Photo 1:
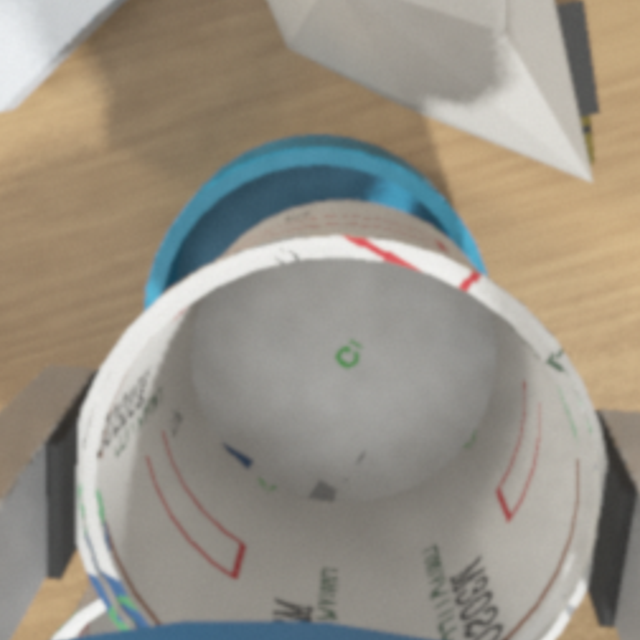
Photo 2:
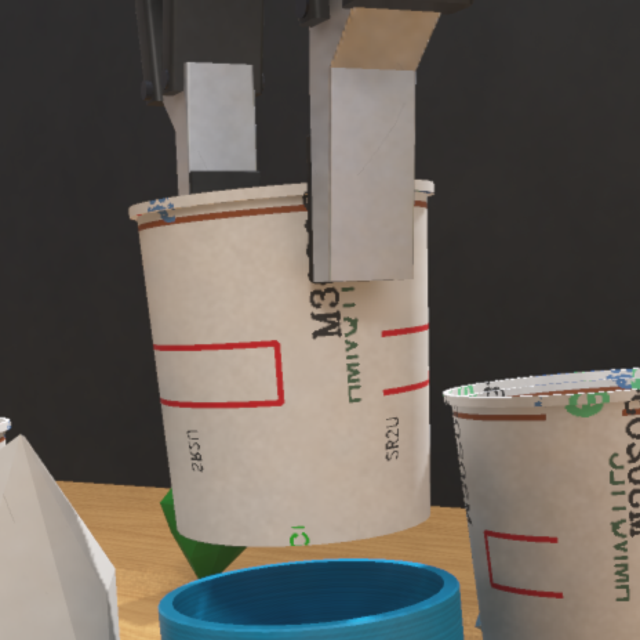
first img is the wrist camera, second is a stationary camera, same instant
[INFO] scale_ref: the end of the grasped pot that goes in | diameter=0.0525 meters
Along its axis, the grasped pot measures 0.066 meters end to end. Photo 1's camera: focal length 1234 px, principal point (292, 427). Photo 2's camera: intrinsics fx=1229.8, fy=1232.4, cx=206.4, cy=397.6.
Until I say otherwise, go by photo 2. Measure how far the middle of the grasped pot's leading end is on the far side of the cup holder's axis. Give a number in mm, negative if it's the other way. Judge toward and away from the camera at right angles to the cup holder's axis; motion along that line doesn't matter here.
5.0
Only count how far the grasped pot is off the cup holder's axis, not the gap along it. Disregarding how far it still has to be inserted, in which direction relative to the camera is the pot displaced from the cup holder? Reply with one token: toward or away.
away
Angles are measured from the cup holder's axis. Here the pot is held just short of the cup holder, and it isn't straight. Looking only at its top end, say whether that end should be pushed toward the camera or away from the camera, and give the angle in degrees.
Away from the camera, 2°
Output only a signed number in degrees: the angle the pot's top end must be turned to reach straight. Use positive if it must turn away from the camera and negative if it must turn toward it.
2
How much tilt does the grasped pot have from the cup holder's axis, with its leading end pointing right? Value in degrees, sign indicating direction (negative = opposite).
-1
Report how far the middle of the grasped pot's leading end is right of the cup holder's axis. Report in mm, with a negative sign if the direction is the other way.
0.5
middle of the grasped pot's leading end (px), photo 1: (343, 359)
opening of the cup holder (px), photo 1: (317, 324)
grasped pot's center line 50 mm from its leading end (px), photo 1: (338, 457)
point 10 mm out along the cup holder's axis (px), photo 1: (317, 337)
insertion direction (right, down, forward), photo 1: [0.02, -0.30, 0.95]
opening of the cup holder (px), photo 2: (306, 590)
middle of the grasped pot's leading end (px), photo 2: (302, 518)
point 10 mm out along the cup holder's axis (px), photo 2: (302, 541)
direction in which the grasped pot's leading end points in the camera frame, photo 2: [0.08, 0.99, 0.09]
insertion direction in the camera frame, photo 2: [0.09, 0.99, 0.06]
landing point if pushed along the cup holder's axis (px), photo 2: (308, 584)
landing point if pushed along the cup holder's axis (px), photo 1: (341, 339)
